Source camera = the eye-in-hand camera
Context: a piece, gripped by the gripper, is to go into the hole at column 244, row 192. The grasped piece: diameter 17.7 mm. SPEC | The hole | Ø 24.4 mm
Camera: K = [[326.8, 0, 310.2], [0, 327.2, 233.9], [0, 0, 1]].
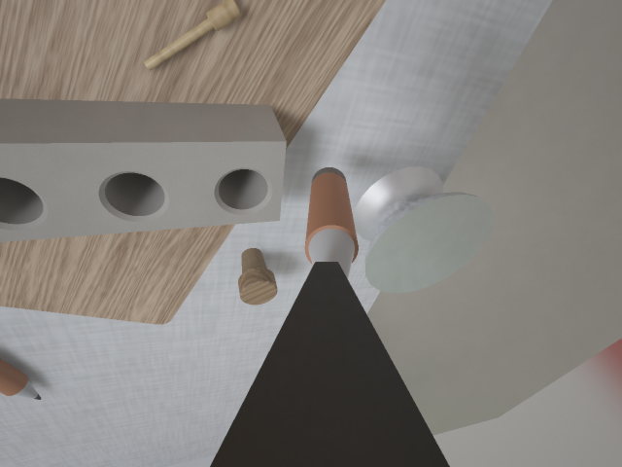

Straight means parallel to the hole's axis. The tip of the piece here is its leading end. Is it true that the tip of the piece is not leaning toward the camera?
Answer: Yes
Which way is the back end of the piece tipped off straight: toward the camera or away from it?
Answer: The back end is tipped toward the camera.
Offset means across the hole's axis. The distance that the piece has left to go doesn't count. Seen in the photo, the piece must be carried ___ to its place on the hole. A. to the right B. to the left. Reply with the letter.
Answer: B
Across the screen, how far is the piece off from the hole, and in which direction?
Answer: 41 mm to the right
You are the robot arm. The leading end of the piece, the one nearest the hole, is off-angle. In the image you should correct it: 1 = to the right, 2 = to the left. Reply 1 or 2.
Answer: 2
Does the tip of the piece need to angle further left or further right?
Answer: Further left
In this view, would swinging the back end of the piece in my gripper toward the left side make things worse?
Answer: Yes
